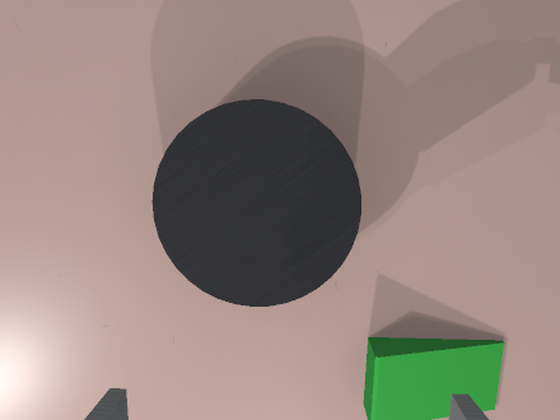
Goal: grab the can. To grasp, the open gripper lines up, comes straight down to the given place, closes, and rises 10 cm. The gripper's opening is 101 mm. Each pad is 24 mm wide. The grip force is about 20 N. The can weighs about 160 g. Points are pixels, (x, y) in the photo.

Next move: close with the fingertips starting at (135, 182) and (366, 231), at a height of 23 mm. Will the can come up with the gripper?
Yes.
